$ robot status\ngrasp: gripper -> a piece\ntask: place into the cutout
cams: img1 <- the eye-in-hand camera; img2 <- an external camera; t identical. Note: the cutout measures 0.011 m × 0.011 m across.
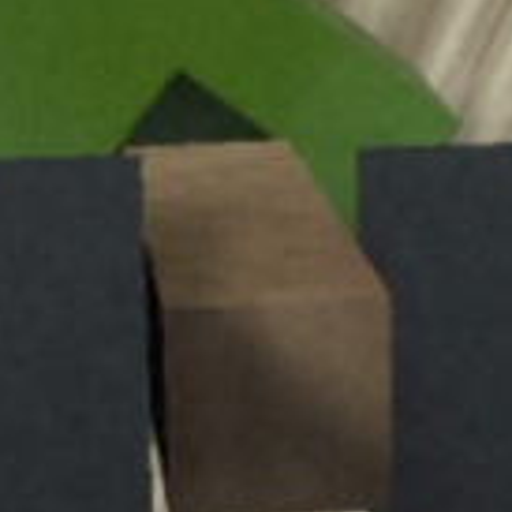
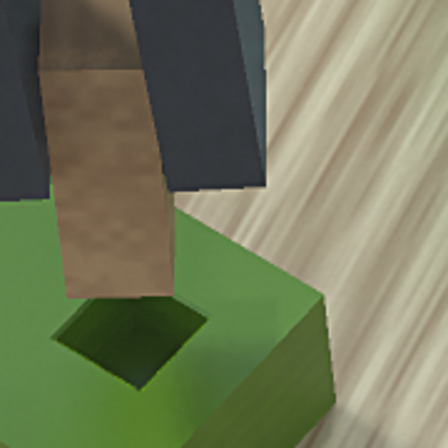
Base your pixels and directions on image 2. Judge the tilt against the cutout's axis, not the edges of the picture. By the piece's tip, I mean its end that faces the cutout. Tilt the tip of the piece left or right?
Right
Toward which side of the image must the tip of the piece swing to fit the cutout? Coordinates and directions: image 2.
Right
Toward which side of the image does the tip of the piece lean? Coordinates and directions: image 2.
Left
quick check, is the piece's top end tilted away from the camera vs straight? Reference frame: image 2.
yes
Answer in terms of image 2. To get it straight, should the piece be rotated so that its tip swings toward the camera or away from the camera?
Away from the camera
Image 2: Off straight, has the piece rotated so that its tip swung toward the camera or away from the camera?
Toward the camera
